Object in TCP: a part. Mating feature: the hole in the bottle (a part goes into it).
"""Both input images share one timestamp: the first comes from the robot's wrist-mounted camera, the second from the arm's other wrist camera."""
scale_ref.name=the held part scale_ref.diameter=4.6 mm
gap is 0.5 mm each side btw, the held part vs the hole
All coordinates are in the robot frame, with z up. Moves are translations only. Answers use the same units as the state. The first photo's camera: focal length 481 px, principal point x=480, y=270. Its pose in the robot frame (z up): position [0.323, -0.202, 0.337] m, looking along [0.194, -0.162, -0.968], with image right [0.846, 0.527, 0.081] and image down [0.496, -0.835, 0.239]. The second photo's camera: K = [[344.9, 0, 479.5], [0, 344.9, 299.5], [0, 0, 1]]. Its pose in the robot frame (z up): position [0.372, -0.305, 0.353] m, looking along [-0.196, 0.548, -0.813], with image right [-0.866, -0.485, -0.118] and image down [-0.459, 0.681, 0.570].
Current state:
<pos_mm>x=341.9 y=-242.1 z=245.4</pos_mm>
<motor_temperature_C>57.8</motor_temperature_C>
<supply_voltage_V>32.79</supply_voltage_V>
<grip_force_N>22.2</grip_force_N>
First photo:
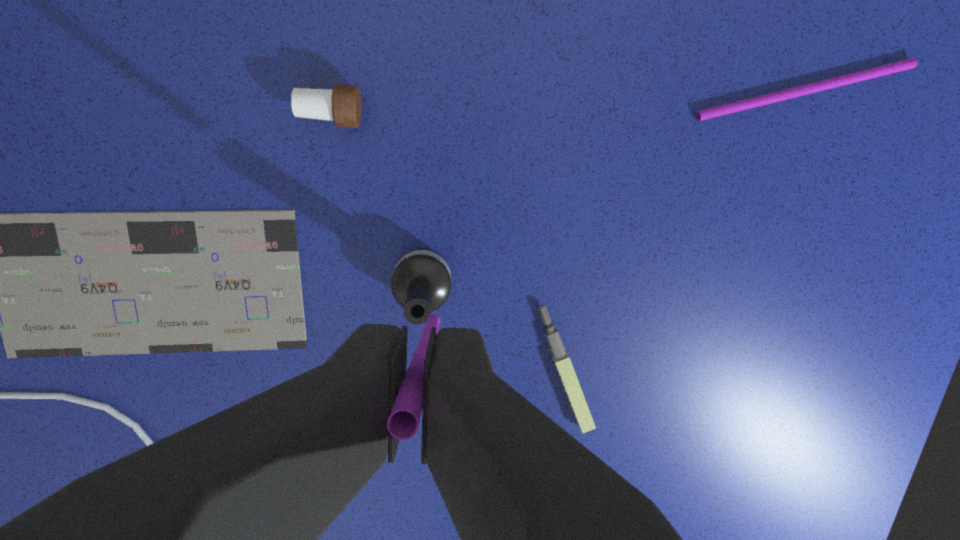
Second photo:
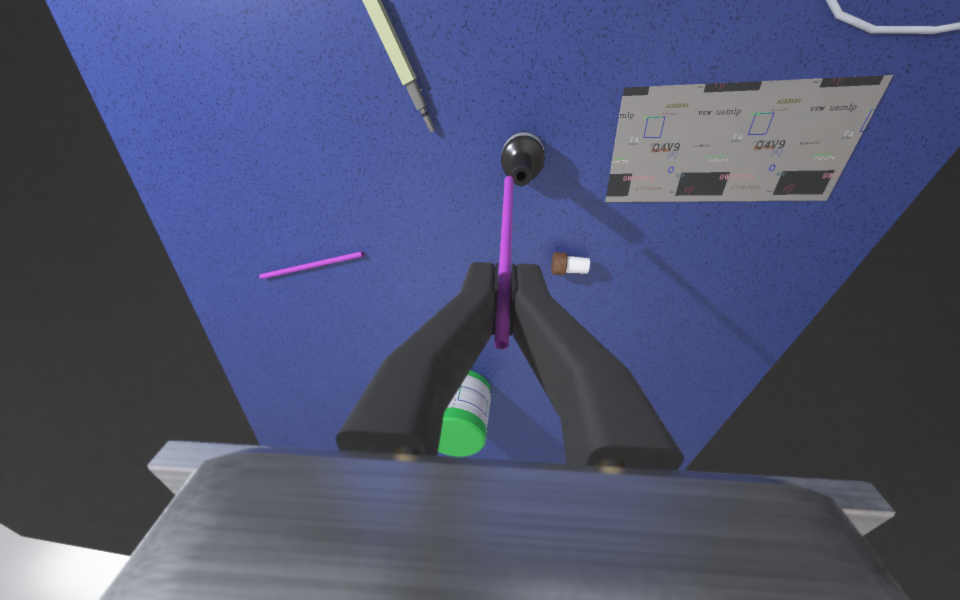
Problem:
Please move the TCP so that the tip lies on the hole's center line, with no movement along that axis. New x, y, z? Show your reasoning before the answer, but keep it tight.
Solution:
Now at x=341.9 y=-242.1 z=245.4
Move by x=-5.7 y=-2.8 z=0.0
x: 341.9 - 5.7 = 336.2
y: -242.1 - 2.8 = -244.9
z: 245.4 + 0.0 = 245.4
Answer: x=336.2 y=-244.9 z=245.4
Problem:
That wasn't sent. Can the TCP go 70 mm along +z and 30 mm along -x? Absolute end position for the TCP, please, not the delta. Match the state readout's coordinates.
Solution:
x=311.9 y=-242.1 z=315.4
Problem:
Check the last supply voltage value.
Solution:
32.79 V
